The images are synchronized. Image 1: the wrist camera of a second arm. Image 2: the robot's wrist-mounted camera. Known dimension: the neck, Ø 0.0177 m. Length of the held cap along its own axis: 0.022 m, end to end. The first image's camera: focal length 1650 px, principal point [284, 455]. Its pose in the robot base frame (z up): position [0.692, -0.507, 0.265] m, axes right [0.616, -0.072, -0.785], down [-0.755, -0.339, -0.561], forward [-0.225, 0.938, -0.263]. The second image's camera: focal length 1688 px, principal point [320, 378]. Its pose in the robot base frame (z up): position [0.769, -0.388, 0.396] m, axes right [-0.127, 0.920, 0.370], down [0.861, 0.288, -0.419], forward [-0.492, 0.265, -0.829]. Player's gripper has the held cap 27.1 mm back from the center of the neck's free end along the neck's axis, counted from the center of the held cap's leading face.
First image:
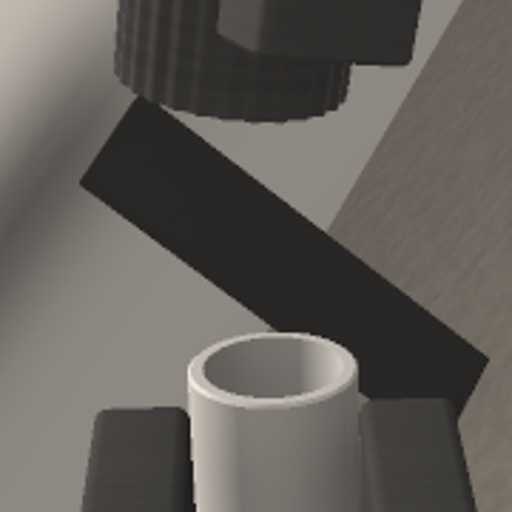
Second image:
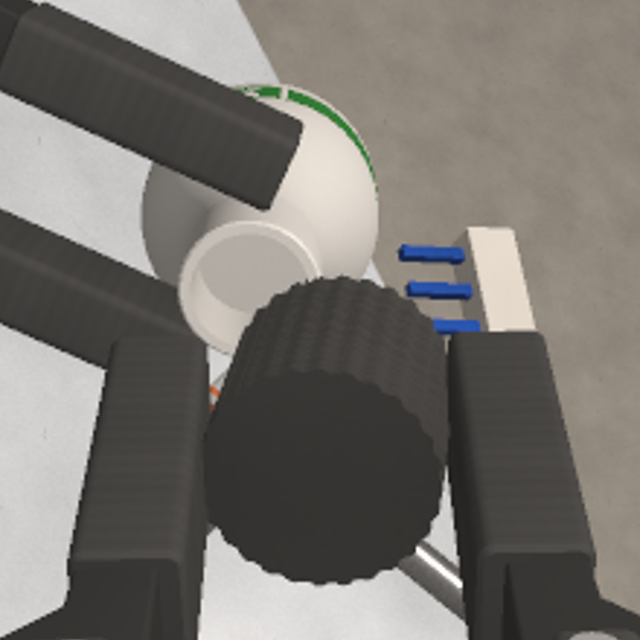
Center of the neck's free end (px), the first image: [272, 366]
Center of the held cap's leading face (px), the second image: [343, 378]
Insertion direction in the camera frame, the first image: [0.03, 0.88, 0.48]
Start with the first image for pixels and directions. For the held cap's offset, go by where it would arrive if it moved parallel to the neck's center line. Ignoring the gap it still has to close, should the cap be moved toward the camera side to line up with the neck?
Yes
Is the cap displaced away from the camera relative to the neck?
Yes
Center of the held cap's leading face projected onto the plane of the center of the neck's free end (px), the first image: [241, 324]
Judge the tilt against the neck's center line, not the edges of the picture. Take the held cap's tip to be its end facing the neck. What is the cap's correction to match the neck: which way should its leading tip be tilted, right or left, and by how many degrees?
Right, 9 degrees
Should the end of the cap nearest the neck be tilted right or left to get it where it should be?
right
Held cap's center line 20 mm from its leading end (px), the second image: [321, 468]
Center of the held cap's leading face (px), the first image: [231, 79]
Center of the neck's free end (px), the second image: [249, 291]
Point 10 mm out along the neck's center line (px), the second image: [246, 316]
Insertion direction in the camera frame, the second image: [0.00, -0.34, 0.94]
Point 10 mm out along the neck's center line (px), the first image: [269, 276]
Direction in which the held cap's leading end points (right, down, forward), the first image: [-0.12, 0.84, 0.53]
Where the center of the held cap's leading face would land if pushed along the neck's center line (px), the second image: [340, 303]
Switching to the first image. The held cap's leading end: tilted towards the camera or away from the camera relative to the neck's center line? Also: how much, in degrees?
Away, 3°
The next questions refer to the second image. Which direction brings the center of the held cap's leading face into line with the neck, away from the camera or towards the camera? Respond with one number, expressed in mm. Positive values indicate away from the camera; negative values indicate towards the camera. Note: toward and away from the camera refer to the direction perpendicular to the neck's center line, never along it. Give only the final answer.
-1.0
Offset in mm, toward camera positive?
-1.0 mm
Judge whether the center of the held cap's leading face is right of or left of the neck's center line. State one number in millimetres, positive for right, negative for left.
11.1
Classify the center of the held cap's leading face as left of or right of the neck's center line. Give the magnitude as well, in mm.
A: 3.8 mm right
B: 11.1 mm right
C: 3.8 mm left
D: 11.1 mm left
B
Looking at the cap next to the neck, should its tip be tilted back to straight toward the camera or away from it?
Its tip should be tilted back away from the camera.
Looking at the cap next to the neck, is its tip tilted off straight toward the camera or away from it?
Its tip is tilted off toward the camera.
